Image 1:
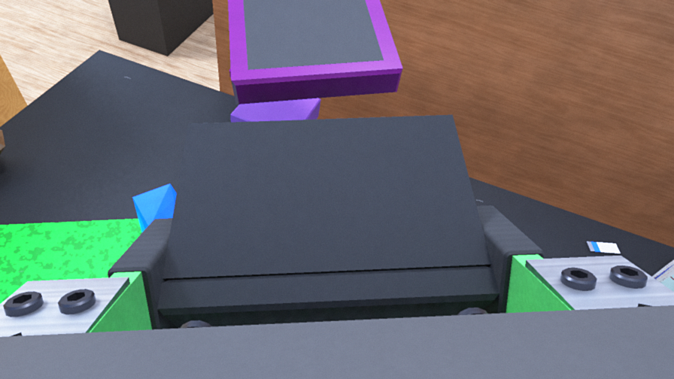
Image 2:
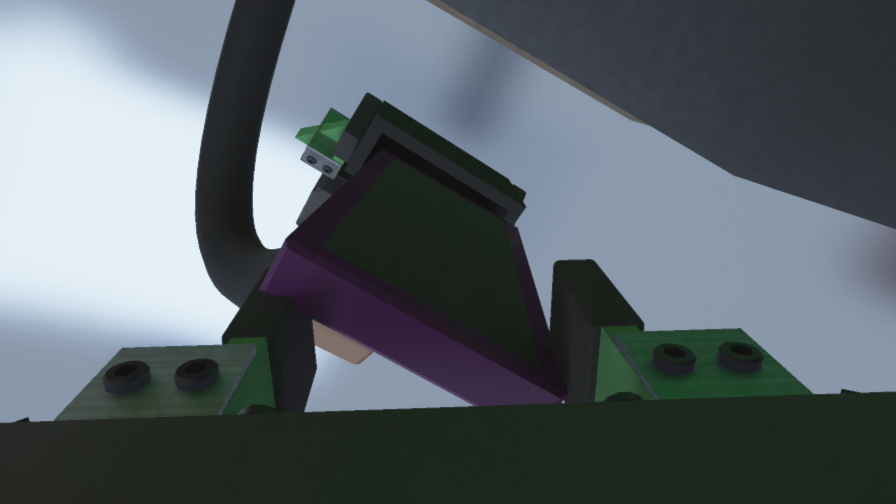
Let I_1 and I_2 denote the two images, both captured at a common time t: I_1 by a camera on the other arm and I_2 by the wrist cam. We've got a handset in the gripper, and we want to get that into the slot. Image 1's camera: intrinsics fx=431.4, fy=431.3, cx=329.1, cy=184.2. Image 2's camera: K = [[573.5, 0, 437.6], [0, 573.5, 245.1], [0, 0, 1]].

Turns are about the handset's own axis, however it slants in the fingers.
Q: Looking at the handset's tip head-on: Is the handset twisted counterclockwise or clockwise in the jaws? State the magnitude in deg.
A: Counterclockwise, 31°
